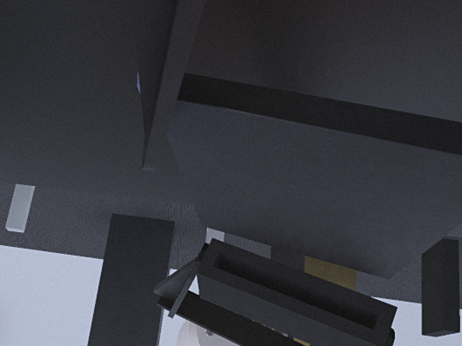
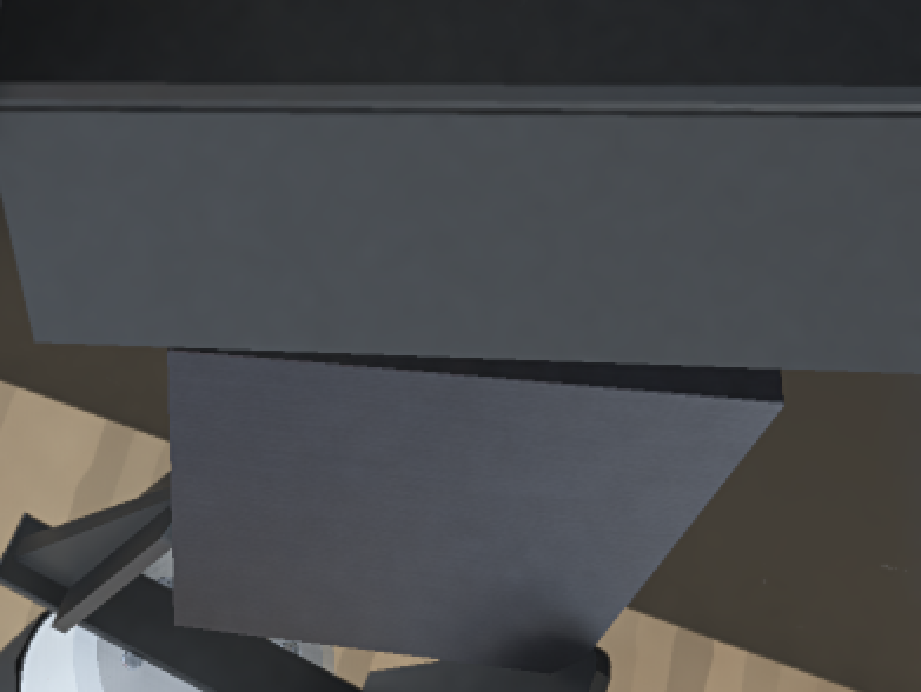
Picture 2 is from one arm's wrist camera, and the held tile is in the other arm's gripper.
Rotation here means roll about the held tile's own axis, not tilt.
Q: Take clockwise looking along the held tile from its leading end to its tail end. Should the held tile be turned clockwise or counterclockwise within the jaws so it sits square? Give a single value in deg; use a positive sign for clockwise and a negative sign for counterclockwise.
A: 15.2
